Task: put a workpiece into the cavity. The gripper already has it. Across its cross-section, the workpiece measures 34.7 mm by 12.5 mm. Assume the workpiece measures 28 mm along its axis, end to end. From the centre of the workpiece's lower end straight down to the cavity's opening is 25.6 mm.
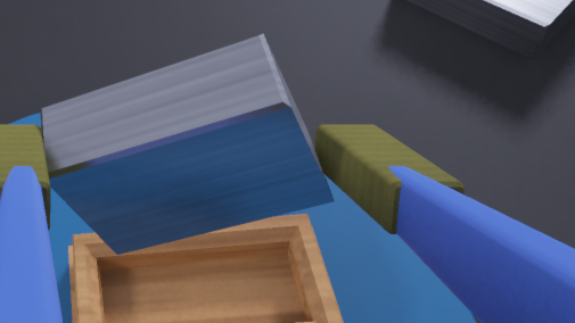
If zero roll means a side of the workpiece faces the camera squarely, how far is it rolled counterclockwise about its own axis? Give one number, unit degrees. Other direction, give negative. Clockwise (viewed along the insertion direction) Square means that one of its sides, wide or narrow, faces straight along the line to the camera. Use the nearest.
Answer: -19
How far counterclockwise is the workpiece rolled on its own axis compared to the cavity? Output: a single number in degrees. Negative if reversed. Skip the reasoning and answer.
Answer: 1
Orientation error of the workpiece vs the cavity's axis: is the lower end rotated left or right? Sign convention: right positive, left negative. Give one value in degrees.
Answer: 17
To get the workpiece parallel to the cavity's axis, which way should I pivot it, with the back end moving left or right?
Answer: right
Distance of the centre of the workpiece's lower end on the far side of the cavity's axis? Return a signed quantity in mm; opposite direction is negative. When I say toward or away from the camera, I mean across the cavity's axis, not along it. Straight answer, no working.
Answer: 3.8
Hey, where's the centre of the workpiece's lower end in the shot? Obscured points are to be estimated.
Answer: (212, 195)
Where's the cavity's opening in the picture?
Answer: (197, 282)
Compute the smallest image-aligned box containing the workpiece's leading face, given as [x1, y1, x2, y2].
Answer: [113, 137, 329, 252]
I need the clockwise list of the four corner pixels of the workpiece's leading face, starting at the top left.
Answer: (113, 190), (305, 137), (329, 200), (121, 252)
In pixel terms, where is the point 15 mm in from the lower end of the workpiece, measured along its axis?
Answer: (181, 150)
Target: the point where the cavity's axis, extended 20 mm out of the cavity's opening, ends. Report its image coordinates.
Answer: (194, 232)
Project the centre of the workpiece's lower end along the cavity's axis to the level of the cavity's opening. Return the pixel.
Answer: (214, 264)
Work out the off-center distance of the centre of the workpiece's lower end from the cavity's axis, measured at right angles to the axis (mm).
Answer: 4.9
